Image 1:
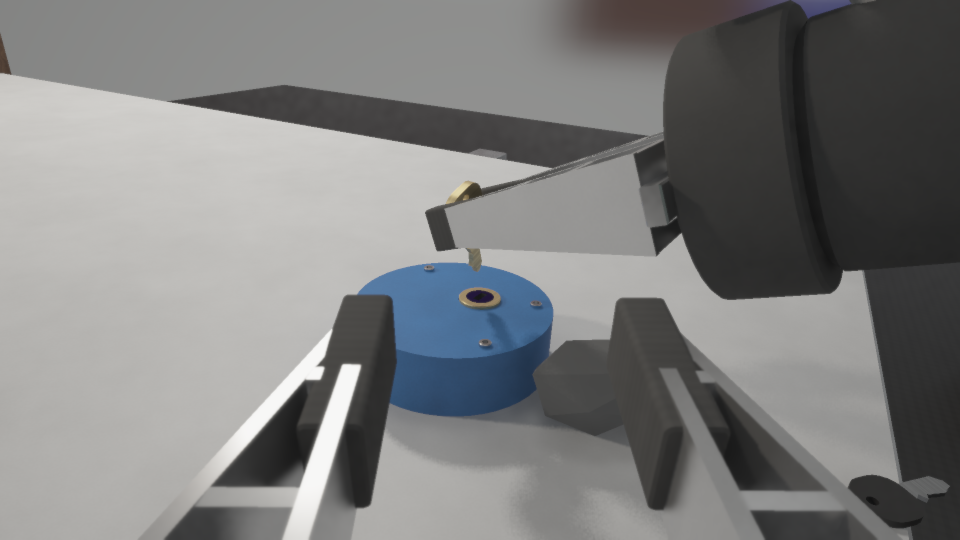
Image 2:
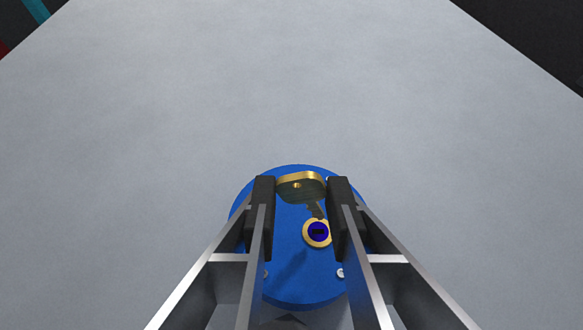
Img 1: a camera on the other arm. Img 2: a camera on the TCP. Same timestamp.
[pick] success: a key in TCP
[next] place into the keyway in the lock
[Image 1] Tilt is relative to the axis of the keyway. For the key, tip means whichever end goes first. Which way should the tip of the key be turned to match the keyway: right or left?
Left
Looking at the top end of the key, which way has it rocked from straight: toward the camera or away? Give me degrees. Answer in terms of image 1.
Toward the camera, 18.7°
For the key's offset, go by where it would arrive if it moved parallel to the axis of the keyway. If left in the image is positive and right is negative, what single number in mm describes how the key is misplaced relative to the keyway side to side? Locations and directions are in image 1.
+2.2 mm
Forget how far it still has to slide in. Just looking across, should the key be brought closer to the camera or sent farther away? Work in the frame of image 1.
closer
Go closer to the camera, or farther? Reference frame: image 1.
Closer.
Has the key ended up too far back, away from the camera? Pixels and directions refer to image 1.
Yes
